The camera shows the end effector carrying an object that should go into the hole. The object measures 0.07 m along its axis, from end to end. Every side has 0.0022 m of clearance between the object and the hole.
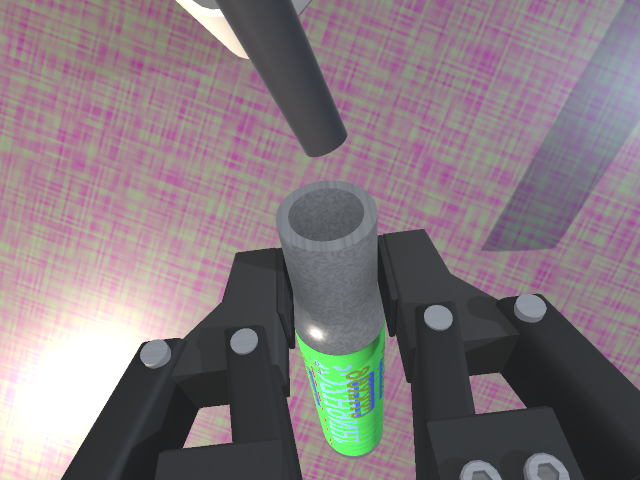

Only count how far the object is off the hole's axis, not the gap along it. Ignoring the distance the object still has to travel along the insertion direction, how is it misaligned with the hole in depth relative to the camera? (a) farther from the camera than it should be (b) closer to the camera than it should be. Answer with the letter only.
a

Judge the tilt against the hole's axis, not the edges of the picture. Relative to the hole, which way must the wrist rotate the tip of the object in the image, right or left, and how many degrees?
Left, 18.7 degrees

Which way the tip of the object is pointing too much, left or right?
It points too much to the right.

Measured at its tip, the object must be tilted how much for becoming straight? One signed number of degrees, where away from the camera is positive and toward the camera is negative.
+7.0°

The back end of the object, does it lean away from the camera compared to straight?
Yes

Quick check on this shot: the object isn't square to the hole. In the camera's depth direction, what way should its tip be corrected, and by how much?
Away from the camera, 7.0°

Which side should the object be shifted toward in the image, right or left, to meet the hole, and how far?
Left, 1.5 mm

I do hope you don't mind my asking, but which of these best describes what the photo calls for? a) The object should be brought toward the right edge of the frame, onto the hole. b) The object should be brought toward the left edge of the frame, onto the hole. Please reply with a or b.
b
